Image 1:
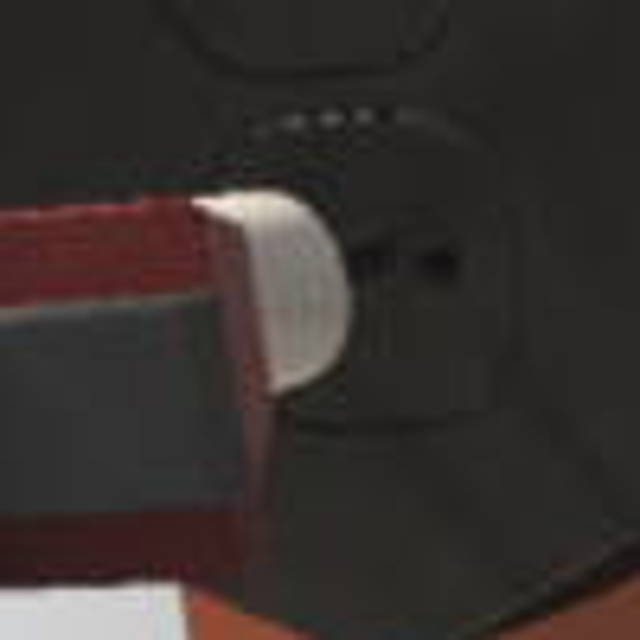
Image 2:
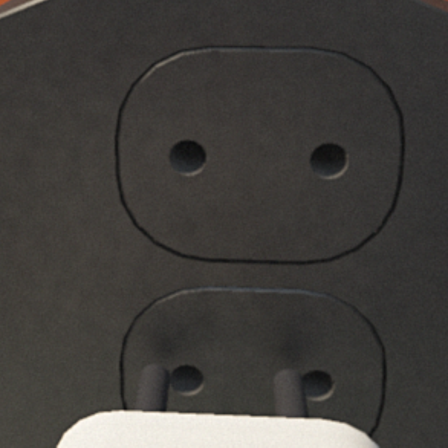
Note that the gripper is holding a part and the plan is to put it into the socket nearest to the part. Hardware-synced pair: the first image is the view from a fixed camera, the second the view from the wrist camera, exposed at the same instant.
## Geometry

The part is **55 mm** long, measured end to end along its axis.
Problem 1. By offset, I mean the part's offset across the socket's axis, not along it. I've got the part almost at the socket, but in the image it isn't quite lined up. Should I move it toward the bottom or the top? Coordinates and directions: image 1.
bottom

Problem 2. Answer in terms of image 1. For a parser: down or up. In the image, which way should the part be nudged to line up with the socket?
down

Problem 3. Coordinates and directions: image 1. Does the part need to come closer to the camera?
Yes.

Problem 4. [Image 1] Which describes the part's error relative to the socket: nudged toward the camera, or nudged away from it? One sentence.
It's nudged away from the camera.

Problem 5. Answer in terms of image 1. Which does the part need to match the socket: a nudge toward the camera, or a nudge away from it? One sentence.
It needs a nudge toward the camera.
